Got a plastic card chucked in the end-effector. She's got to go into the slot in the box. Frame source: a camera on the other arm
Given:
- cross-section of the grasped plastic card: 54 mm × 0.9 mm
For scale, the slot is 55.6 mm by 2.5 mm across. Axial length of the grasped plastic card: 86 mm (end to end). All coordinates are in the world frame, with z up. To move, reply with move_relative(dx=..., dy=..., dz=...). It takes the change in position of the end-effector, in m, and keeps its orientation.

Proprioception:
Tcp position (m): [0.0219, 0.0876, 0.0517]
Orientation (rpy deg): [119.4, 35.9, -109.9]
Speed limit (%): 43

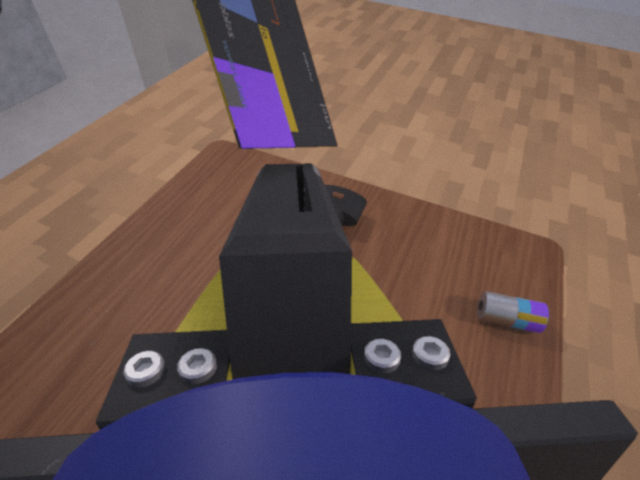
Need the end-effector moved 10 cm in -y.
move_relative(dx=0.0000, dy=-0.1000, dz=0.0000)
